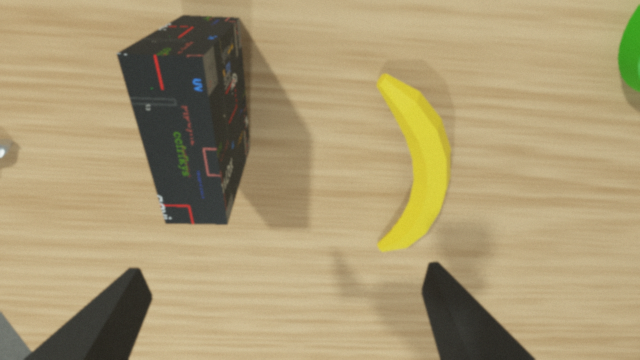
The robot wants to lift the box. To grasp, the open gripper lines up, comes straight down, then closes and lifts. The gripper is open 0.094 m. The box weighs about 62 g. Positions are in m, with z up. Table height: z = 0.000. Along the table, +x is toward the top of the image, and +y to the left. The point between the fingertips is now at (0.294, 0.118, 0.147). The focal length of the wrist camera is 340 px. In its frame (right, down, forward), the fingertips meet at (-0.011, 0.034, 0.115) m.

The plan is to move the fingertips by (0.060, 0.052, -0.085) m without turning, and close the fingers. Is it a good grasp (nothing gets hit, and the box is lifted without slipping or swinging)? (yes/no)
yes

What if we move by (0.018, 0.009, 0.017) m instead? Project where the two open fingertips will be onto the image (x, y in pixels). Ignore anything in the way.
(69, 290) and (422, 283)

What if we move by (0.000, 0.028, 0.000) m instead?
(63, 283) and (343, 277)
